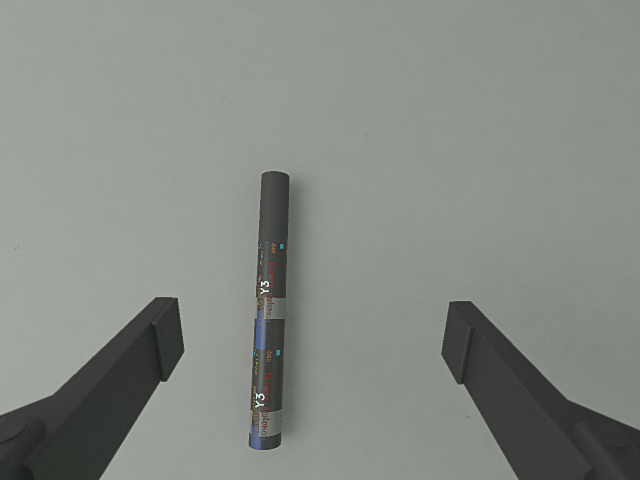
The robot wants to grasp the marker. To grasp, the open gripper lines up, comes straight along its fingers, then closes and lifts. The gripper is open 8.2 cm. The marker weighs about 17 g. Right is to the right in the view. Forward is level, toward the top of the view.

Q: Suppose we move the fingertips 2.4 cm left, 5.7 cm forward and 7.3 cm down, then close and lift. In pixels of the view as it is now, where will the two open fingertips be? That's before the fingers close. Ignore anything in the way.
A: (198, 212) and (345, 214)

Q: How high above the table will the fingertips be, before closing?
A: 0.9 cm

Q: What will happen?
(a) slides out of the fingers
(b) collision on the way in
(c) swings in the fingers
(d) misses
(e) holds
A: e

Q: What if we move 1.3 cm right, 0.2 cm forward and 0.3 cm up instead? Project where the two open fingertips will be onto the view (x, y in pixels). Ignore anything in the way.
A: (222, 316) and (490, 320)

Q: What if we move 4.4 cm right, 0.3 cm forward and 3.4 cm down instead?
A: (320, 313) and (517, 316)
